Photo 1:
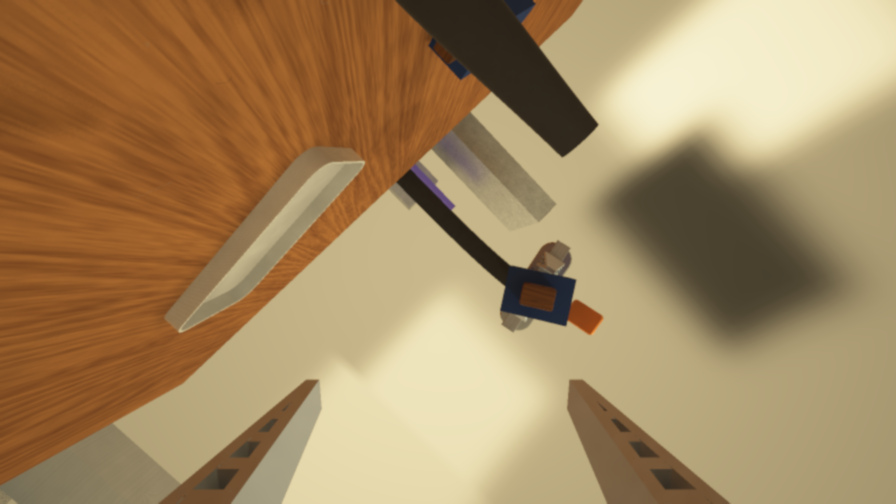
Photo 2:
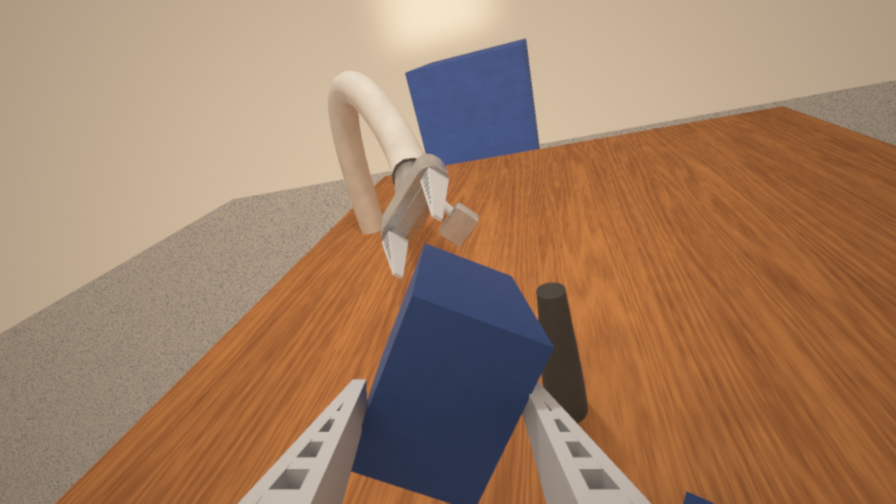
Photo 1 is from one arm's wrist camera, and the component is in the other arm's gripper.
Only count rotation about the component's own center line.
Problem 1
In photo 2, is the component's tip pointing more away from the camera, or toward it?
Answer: away
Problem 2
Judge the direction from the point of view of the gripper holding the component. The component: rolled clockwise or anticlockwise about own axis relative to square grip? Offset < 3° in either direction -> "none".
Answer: clockwise
